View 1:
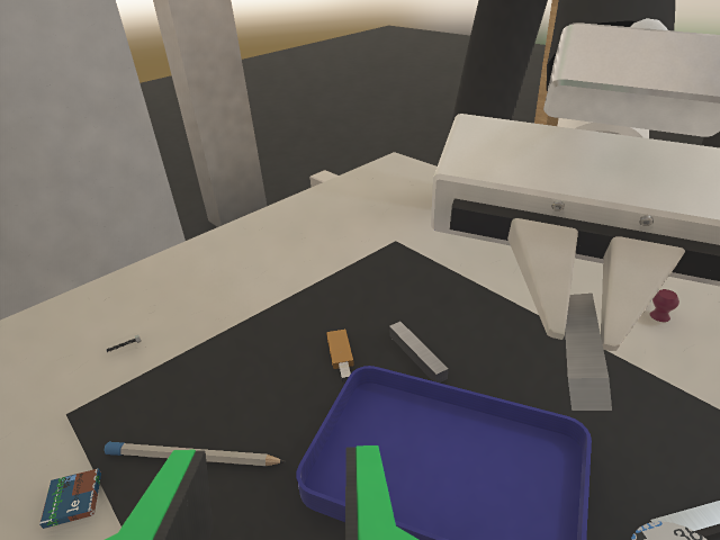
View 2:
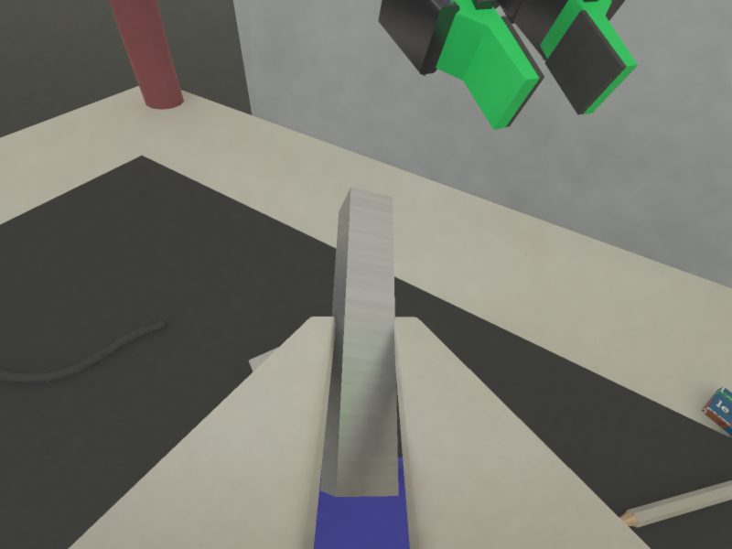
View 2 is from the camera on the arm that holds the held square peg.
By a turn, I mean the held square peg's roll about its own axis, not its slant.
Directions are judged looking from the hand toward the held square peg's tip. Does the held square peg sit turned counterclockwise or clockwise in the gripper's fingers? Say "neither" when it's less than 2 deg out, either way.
Clockwise

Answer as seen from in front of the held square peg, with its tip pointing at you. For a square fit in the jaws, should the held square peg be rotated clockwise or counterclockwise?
Clockwise
